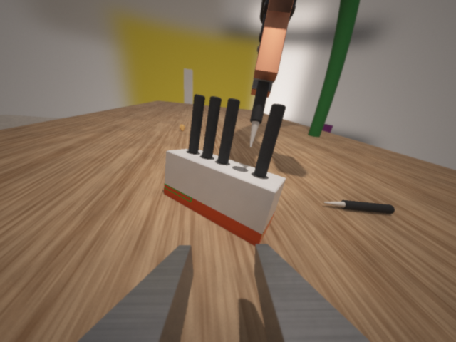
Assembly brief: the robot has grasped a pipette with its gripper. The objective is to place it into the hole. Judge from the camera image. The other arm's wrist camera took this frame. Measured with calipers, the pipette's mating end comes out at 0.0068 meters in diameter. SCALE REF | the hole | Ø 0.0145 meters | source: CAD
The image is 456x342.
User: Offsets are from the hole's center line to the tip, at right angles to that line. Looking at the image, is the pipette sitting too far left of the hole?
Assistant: No

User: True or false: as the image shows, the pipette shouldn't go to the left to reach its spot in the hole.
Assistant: False

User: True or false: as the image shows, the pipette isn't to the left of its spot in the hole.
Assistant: True

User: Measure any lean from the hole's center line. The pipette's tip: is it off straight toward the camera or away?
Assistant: Toward, by 21°.

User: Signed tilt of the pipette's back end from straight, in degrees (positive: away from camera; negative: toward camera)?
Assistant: +21°

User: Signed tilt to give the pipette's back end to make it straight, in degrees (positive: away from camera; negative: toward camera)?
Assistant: -21°
